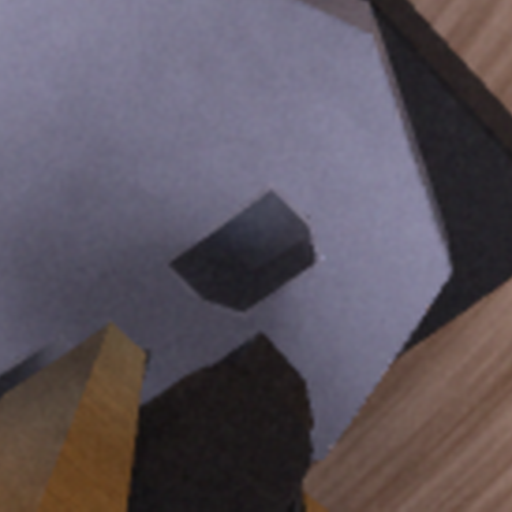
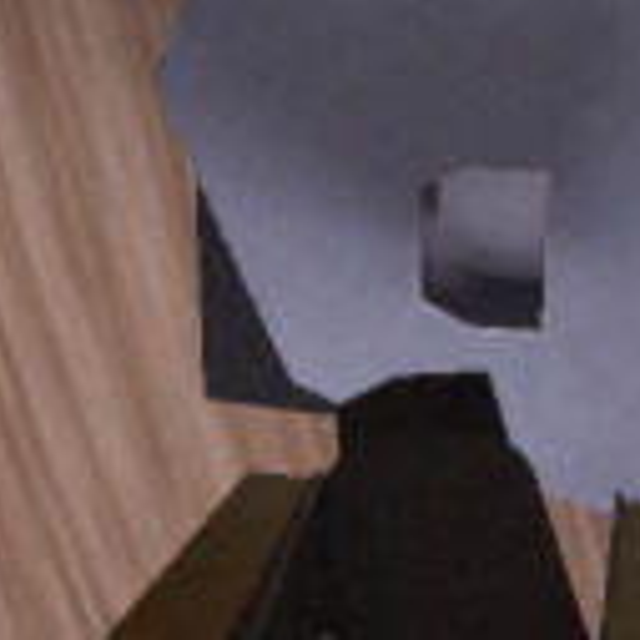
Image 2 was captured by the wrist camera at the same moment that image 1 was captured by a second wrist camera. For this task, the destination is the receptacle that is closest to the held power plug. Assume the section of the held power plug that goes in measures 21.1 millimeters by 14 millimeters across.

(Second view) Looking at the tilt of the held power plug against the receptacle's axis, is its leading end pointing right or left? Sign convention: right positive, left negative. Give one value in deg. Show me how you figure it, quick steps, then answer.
Leading end at (413, 465)
20 mm back along its center line: (440, 592)
If it were straight, that would be at (374, 592)
The difference has a component of 63.2 px right
At about 12.19 px/mm, that's 63.2 / 12.19 = 5.2 mm
Its rear end leans asin(5.2 / 20) = 15° that way, so its leading end points left
=> -15
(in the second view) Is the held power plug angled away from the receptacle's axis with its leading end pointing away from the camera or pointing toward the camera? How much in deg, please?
away, 4°
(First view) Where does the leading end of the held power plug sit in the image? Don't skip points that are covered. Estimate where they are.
(234, 413)
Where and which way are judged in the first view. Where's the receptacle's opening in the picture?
(249, 258)
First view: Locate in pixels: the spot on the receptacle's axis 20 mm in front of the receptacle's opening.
(240, 320)
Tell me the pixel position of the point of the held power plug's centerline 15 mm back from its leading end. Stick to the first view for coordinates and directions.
(199, 460)
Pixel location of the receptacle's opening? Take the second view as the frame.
(482, 248)
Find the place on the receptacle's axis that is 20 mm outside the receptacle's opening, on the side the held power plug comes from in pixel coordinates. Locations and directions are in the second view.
(458, 333)
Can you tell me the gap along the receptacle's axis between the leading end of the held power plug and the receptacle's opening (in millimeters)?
44.2 mm
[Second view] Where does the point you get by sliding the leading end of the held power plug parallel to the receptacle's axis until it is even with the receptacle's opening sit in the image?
(476, 254)
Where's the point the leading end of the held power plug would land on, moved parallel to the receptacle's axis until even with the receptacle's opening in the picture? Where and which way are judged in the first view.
(257, 258)
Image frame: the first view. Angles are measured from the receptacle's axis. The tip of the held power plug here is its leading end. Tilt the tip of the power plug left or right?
Left
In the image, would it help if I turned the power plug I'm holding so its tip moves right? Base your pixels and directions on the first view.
No
